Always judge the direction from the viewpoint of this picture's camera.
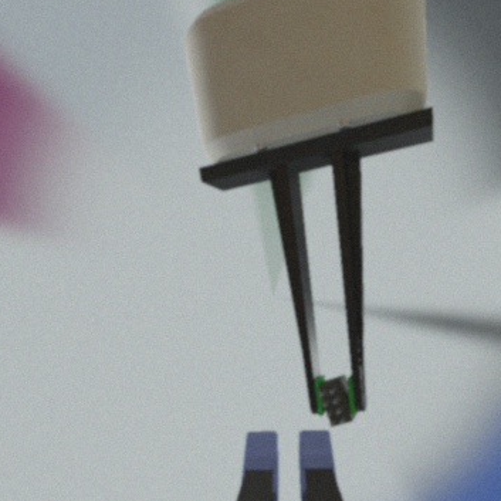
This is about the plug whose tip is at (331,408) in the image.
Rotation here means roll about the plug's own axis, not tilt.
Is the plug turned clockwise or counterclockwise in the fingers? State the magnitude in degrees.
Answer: counterclockwise, 13°
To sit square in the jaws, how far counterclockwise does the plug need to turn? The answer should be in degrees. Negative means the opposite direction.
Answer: -13
